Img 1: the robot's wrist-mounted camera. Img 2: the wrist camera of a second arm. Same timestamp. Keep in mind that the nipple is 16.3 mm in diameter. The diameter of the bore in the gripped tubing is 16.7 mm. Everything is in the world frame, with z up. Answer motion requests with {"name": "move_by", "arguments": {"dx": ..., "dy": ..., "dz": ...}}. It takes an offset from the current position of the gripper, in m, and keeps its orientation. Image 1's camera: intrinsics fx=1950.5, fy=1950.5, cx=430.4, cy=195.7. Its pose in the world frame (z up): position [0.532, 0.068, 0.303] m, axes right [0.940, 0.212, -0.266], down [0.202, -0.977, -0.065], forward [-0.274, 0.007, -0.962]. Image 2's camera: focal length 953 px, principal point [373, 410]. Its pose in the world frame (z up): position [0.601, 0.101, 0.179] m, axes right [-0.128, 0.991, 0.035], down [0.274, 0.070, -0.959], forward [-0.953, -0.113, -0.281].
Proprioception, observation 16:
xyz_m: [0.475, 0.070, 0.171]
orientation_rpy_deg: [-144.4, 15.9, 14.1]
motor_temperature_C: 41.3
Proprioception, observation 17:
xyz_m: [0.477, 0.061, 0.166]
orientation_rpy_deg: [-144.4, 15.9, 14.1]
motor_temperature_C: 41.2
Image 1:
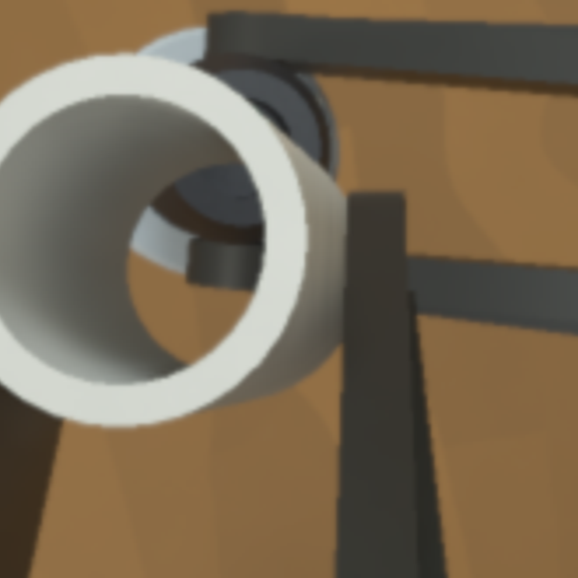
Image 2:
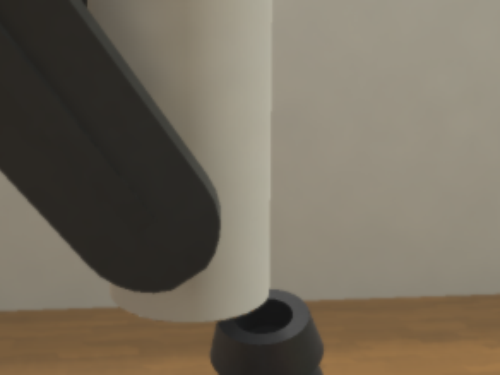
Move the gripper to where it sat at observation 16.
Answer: {"name": "move_by", "arguments": {"dx": -0.002, "dy": 0.009, "dz": 0.005}}
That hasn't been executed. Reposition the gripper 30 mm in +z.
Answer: {"name": "move_by", "arguments": {"dx": 0.000, "dy": 0.000, "dz": 0.030}}
